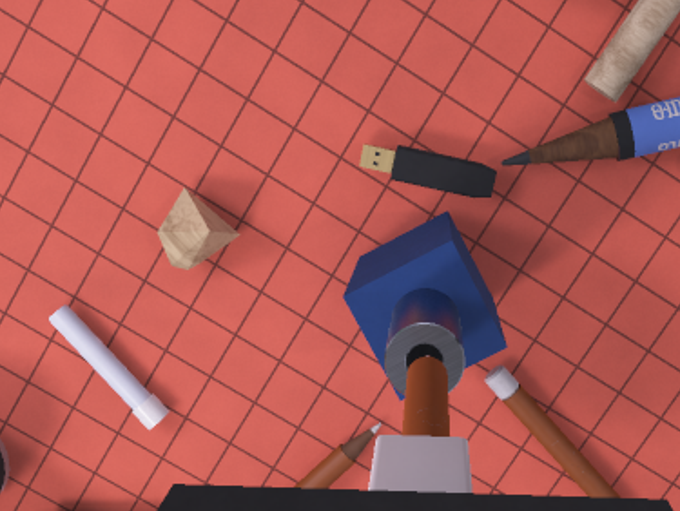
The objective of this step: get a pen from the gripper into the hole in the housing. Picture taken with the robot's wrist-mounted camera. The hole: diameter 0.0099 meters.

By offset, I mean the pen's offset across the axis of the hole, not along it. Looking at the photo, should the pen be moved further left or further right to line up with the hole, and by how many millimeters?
Further left, 0.9 mm
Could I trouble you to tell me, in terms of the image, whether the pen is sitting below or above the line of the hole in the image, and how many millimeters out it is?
Above, 5.8 mm
